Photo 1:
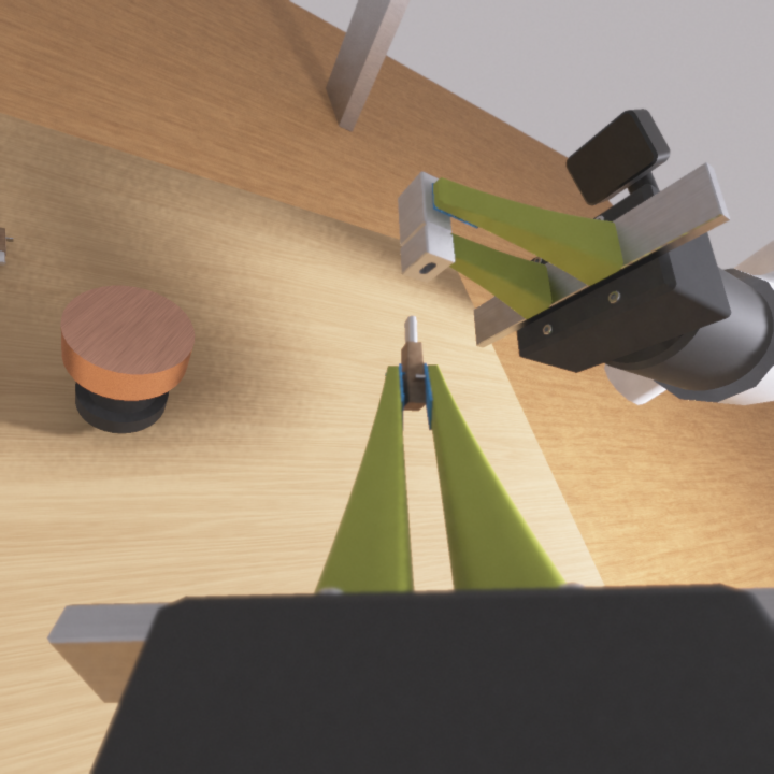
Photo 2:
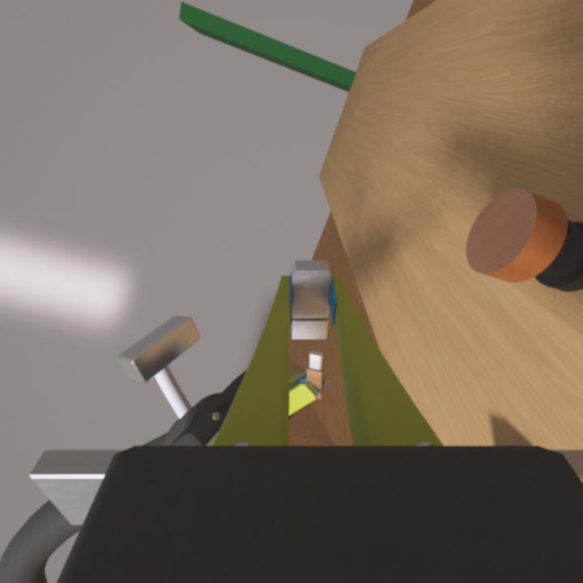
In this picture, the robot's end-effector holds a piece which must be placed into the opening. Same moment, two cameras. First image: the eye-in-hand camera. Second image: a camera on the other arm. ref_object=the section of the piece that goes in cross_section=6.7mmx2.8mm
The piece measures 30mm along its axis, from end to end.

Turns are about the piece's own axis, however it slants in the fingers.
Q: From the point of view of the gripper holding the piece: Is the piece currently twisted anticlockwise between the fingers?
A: No

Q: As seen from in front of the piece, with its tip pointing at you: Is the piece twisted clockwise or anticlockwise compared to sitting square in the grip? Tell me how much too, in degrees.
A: 14° anticlockwise

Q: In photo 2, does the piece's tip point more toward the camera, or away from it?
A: Toward

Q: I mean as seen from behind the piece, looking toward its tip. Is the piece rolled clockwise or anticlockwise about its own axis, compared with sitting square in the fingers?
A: Clockwise
